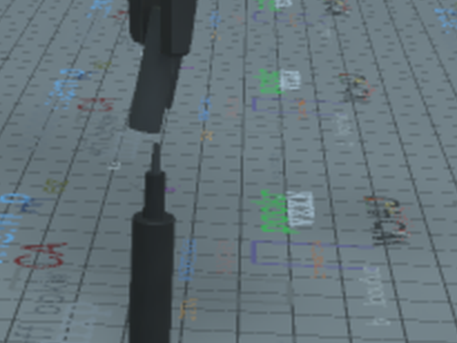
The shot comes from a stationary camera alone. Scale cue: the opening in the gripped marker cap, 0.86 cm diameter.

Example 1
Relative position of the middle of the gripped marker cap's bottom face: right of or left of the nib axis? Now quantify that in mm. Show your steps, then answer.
Leading end at (143, 129), nib at (156, 143)
Gap along the axis ≈ 2.4 mm
Pushed straight on, it lands at (143, 136)
Its miss has a component of 13.3 px left
Scale that way ≈ 3.06 px/mm
Offset = 13.3 / 3.06 = 4.3 mm
=> Left, 4.3 mm
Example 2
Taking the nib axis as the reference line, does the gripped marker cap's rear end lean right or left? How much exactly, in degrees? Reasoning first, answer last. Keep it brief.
Leading end at (143, 129)
20 mm back along its center line: (156, 70)
If it were straight, that would be at (145, 70)
The difference has a component of 10.2 px right
At about 3.07 px/mm, that's 10.2 / 3.07 = 3.3 mm
Its rear end leans asin(3.3 / 20) = 9° that way, so its leading end points left
=> Right, 9°
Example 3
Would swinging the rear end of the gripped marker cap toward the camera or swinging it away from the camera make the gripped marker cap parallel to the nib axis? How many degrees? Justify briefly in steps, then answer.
If it were straight, the gripped marker cap would be seen about 74° from end-on
It's seen about 80° from end-on
Its rear end leans 80 - 74 = 6° away from the camera, so its leading end points toward the camera
=> Toward, 6°
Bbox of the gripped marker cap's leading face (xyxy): [127, 125, 160, 134]
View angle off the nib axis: 74°
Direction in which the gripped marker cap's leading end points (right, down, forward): [-0.21, 0.96, 0.20]
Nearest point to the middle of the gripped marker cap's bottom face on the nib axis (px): (156, 136)
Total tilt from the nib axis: 11°
